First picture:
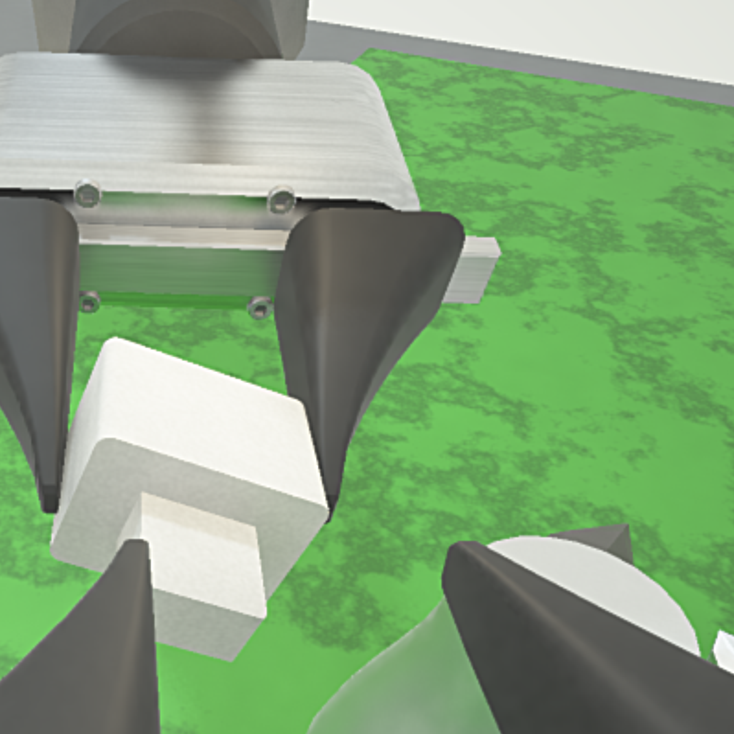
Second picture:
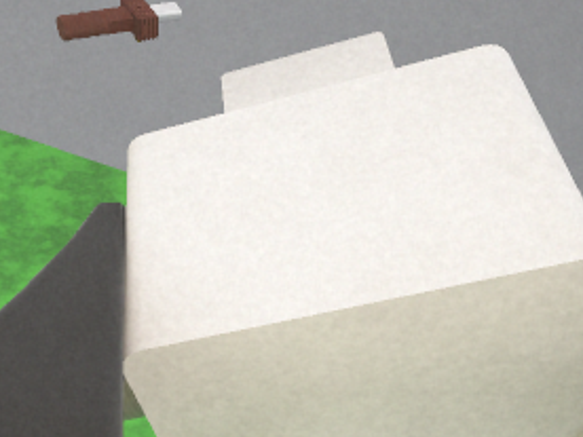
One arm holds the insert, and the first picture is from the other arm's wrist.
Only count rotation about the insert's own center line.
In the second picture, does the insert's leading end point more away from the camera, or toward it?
Away
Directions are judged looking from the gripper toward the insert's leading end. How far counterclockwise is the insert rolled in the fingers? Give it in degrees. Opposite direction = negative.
18.7
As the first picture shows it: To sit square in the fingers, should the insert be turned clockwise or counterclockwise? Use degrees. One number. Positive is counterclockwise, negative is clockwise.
18.7
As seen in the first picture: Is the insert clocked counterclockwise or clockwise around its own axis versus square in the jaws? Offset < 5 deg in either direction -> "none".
Clockwise
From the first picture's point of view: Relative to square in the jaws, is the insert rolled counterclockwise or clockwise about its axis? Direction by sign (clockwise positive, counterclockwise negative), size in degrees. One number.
18.7
